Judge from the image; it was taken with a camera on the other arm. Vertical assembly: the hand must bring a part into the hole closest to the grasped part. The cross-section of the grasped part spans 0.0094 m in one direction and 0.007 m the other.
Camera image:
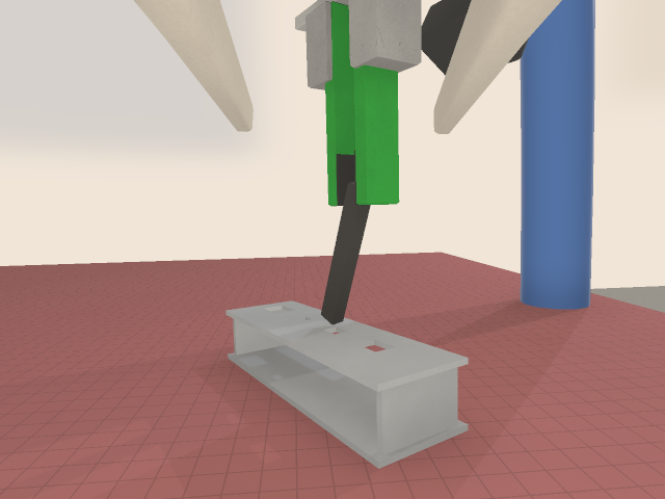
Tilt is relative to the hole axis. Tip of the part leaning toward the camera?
No
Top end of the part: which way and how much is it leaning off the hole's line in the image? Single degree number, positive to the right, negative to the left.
12°
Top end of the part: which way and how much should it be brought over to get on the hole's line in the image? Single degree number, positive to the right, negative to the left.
-12°
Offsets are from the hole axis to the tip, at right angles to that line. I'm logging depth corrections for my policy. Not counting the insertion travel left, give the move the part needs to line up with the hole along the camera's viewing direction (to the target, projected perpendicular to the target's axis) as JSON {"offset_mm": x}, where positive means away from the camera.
{"offset_mm": -8.4}
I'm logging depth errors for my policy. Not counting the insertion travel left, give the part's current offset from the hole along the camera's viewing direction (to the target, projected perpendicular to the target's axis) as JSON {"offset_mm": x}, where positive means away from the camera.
{"offset_mm": 8.4}
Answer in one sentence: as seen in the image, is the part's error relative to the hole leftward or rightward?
Its error is leftward.
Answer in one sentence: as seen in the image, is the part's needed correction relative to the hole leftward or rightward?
Its needed correction is rightward.
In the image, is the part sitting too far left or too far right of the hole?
Left
